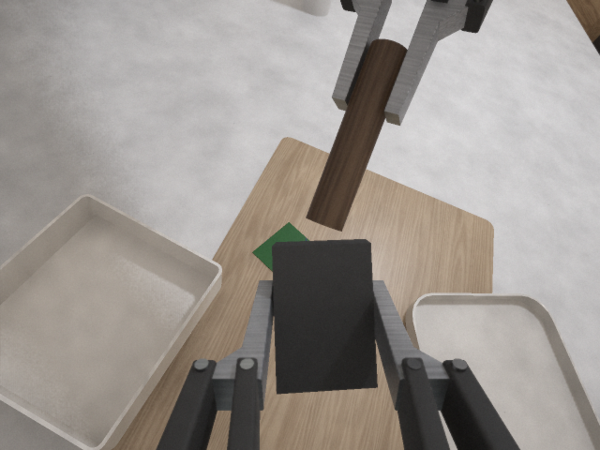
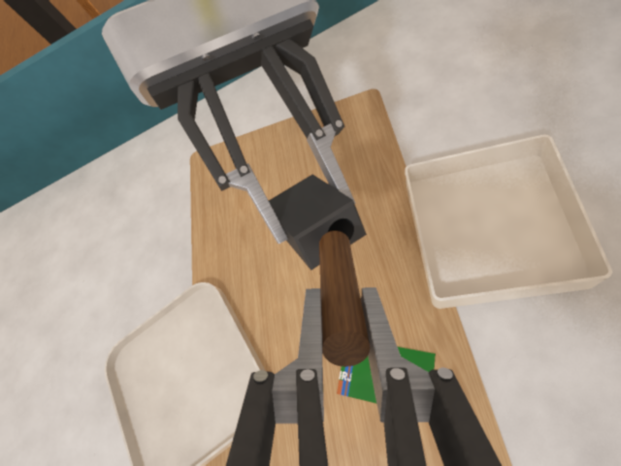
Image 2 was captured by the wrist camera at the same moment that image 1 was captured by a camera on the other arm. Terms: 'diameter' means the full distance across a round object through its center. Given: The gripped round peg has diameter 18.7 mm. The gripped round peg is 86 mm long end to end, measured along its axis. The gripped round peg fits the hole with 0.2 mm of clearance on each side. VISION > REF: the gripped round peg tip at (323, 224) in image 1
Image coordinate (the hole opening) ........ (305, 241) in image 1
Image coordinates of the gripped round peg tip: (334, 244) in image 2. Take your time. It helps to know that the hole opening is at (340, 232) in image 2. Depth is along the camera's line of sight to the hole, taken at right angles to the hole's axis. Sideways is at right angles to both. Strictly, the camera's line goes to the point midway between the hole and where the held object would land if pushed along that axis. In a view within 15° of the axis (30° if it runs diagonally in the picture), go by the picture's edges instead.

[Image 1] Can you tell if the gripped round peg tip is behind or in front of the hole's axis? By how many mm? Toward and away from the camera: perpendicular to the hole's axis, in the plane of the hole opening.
Behind, 1 mm

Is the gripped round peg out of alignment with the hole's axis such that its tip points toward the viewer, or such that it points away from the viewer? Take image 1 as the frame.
Away

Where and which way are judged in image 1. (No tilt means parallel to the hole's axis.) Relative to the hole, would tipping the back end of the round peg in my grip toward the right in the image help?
No

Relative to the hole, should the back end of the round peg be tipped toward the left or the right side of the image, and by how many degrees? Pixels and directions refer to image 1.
Toward the left side, 22.8 degrees
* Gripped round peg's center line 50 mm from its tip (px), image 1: (361, 125)
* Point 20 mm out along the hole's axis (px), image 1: (304, 199)
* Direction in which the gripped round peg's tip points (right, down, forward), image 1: [-0.35, 0.93, 0.08]
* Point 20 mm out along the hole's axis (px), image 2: (356, 245)
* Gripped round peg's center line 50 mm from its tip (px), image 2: (339, 293)
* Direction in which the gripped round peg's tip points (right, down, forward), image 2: [0.01, -0.44, 0.90]
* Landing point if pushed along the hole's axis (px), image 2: (328, 239)
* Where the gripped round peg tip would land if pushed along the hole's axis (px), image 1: (324, 240)

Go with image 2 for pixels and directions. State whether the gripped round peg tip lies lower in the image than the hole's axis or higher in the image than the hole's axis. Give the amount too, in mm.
Lower, 8 mm

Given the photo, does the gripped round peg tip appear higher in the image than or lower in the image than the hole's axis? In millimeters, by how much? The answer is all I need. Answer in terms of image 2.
Lower, 8 mm
